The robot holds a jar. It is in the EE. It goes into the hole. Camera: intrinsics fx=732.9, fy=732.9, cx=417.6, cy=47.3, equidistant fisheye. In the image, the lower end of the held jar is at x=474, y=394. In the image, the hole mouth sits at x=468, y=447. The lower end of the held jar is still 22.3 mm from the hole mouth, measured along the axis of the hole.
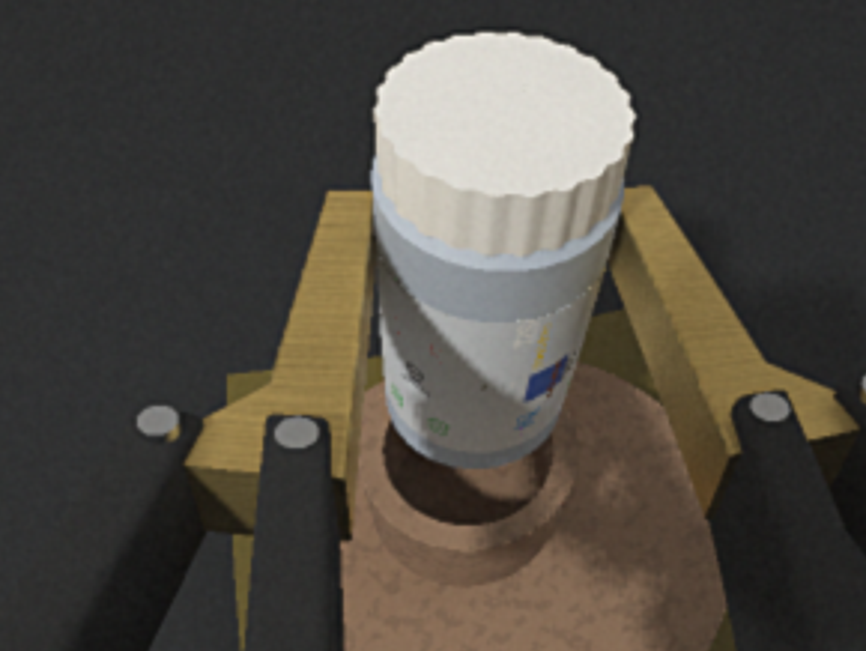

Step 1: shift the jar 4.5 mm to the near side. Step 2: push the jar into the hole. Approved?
Yes. It's already straight, so go ahead.

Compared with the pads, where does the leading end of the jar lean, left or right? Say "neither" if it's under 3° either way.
neither
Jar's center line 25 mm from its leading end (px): x=481, y=337
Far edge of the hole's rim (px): x=472, y=376
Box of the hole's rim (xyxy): [382, 376, 552, 525]
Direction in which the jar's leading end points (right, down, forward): [0.00, 0.83, 0.56]
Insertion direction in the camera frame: [0.03, 0.81, 0.58]
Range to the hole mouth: 19.5 cm
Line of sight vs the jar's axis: 29.0°
